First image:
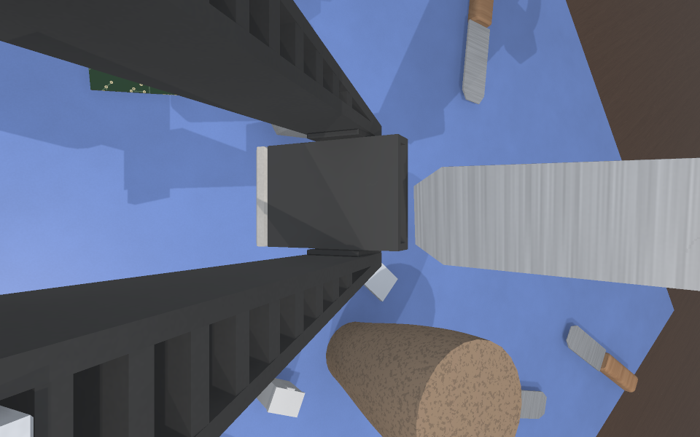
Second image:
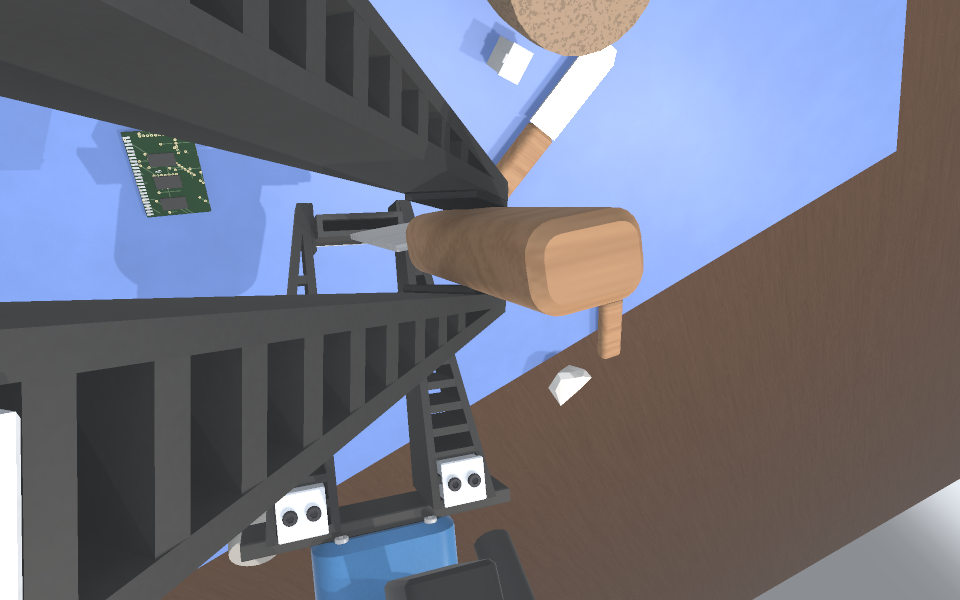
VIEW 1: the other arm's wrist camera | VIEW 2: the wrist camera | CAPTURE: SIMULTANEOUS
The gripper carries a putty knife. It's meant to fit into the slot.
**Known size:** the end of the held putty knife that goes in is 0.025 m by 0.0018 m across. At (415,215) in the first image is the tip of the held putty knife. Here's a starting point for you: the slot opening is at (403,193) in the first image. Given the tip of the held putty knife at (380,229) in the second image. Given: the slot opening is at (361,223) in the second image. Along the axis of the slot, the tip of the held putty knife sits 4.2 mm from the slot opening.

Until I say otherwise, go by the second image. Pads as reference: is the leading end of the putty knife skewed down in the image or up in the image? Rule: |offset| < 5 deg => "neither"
up
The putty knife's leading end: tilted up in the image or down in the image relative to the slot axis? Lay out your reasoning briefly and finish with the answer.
Leading end at (380,229)
50 mm back along its center line: (420,235)
If it were straight, that would be at (413,210)
The difference has a component of 24.5 px down in the image
At about 3.53 px/mm, that's 24.5 / 3.53 = 6.9 mm
Its tail end leans asin(6.9 / 50) = 8° that way, so its leading end points up in the image
So: up
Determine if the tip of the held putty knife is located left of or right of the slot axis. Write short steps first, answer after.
Leading end at (380,229), slot at (361,223)
Gap along the axis ≈ 4.2 mm
Pushed straight in, it lands at (378,230)
Its miss has a component of 17.0 px right
Scale that way ≈ 2.73 px/mm
Offset = 17.0 / 2.73 = 6.2 mm
So: right
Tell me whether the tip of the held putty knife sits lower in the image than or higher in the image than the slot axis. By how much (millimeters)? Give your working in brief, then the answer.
Leading end at (380,229), slot at (361,223)
Gap along the axis ≈ 4.2 mm
Pushed straight in, it lands at (378,230)
Its miss has a component of 5.7 px down in the image
Scale that way ≈ 2.72 px/mm
Offset = 5.7 / 2.72 = 2.1 mm
So: lower, 2.1 mm
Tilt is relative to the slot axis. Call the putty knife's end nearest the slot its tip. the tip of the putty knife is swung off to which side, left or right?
left
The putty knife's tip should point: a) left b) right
b
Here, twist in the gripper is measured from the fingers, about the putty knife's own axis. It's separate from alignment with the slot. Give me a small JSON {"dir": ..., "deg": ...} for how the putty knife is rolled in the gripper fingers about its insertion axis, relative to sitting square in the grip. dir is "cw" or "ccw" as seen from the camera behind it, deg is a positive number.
{"dir": "ccw", "deg": 13}
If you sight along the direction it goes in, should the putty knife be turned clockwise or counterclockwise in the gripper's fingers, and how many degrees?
Clockwise, 13 degrees
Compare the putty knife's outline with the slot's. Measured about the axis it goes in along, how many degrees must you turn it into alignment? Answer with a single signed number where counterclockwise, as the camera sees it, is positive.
-8 degrees
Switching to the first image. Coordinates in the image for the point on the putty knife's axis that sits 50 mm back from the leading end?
(644,223)
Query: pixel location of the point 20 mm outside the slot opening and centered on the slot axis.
(477,191)
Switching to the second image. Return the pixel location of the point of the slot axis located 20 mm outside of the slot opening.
(370,217)
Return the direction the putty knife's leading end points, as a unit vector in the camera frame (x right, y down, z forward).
[-0.39, -0.15, 0.91]
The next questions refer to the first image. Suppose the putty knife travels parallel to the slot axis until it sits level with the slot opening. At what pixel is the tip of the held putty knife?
(399,215)
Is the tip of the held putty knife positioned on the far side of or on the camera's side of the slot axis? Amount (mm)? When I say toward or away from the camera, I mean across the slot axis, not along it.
camera's side, 2.8 mm
